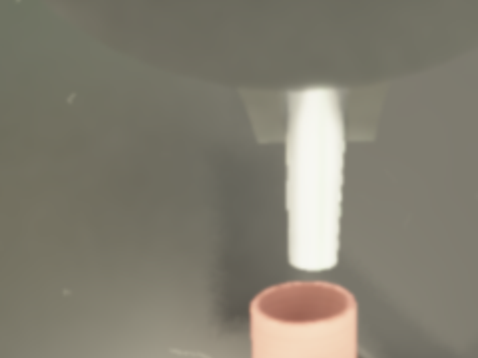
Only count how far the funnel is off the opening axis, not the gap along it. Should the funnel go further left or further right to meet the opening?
left
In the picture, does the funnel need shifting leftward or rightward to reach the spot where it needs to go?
It needs shifting leftward.
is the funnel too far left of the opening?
no
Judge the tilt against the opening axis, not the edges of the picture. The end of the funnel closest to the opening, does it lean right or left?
It leans left.
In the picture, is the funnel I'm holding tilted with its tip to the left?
Yes
